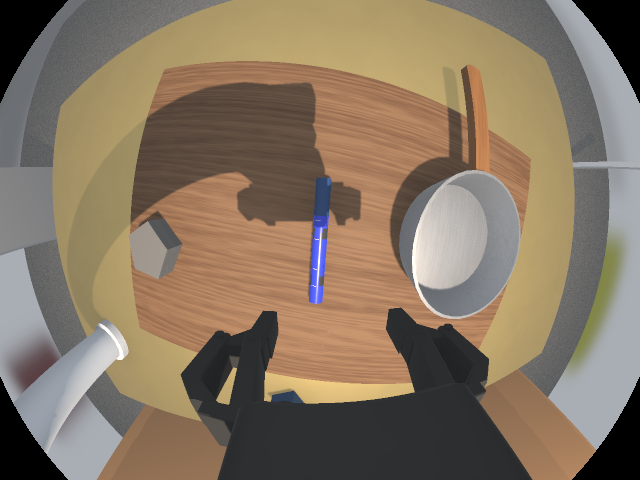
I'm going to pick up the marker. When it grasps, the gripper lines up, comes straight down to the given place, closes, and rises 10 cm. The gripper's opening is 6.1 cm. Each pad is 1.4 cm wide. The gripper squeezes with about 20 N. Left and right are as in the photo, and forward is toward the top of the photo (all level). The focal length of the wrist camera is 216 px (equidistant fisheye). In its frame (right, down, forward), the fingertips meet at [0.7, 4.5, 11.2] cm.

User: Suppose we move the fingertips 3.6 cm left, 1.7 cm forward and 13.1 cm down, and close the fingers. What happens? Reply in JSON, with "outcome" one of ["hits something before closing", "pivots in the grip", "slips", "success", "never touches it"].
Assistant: {"outcome": "hits something before closing"}

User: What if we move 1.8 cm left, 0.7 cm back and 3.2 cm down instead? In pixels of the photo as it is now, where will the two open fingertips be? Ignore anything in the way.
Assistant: [260, 306] and [347, 306]

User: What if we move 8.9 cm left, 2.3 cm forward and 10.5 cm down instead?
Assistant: [211, 243] and [265, 243]

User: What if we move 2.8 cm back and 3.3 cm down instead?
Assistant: [287, 329] and [369, 327]

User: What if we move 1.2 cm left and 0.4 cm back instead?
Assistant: [257, 326] and [365, 326]

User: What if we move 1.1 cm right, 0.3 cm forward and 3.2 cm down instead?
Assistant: [300, 293] and [388, 290]

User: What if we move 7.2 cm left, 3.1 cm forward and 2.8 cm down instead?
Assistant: [184, 253] and [264, 254]

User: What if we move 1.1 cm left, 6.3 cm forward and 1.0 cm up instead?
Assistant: [242, 205] and [382, 204]

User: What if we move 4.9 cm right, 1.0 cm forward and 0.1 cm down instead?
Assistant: [367, 304] and [458, 295]
